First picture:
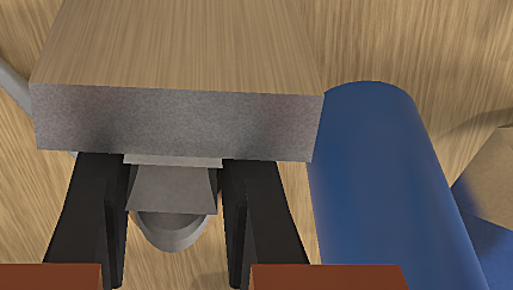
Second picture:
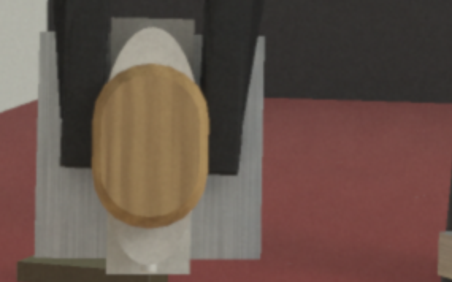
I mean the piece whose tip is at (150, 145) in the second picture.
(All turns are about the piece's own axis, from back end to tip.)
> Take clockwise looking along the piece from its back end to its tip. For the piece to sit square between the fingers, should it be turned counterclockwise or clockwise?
counterclockwise

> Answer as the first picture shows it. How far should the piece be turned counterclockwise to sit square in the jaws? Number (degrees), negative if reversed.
2
